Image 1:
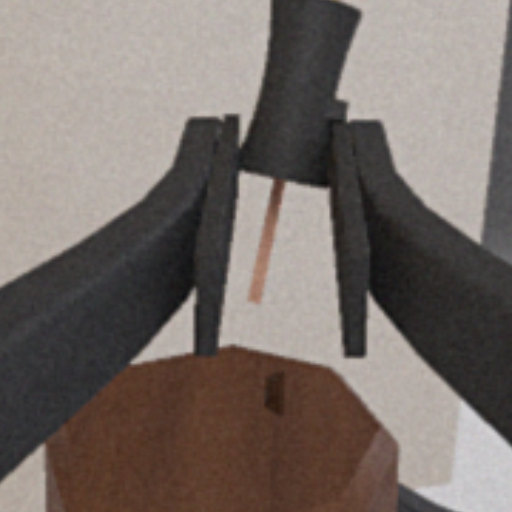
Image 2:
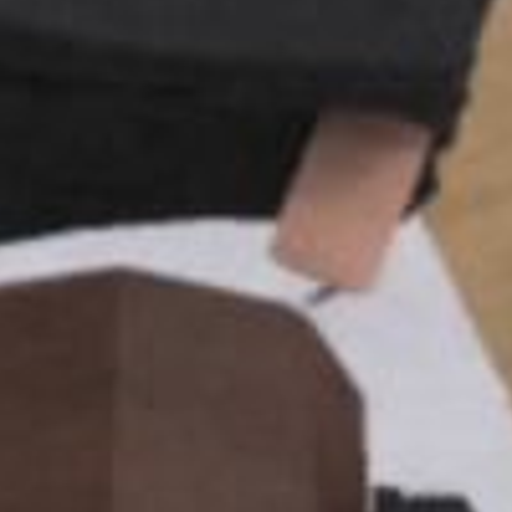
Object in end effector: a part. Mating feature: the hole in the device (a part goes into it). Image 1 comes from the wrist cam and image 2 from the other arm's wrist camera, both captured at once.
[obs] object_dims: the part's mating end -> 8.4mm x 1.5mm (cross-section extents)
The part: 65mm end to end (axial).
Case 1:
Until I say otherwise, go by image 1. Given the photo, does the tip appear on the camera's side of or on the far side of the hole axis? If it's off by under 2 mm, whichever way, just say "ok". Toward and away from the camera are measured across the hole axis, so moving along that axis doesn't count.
far side
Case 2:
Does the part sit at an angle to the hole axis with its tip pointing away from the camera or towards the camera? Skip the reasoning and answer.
towards
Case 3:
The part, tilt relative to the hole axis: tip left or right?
left
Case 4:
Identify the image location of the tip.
[254, 299]
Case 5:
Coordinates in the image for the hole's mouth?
[274, 392]
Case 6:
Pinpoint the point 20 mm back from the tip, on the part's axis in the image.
[290, 130]
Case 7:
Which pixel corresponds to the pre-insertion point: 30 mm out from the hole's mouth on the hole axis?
[280, 126]
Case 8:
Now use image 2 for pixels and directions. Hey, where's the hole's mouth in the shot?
[205, 337]
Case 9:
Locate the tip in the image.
[316, 278]
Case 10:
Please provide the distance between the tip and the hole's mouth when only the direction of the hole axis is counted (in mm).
6.4
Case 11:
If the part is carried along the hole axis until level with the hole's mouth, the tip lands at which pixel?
[318, 357]
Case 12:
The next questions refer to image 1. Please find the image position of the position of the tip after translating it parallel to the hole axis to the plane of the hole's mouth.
[253, 351]
